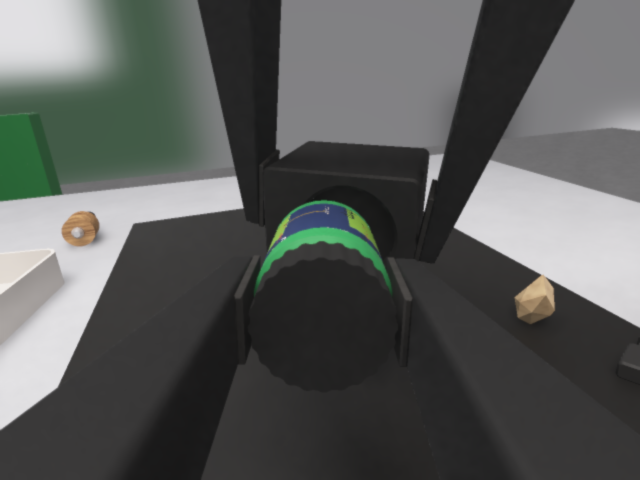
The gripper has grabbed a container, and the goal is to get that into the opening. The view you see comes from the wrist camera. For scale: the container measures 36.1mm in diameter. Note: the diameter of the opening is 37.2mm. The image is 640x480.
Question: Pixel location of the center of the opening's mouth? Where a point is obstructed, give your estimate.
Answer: [345, 235]
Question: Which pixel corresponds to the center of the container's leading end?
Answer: [323, 248]
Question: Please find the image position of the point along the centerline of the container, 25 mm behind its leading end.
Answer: [323, 274]
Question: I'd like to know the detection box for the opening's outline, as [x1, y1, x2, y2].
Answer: [299, 188, 393, 278]
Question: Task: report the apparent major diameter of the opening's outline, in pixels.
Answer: 97
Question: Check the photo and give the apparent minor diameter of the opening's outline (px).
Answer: 86
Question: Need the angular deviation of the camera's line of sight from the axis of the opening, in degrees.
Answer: 26.8
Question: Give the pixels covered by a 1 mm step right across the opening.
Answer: 2.6
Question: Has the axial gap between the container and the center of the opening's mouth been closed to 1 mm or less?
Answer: no
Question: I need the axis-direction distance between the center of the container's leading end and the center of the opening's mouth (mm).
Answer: 13.2
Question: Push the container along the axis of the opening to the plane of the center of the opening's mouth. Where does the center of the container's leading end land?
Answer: [333, 234]
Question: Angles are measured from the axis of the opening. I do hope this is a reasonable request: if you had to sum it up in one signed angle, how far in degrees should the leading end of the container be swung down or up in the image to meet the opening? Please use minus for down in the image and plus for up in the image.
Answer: +7.5°
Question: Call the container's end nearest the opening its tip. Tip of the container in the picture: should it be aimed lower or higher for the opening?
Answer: higher
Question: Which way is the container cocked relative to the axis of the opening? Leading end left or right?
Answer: left
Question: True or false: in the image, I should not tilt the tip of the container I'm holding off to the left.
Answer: True
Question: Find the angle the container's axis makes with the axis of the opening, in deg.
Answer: 17.4
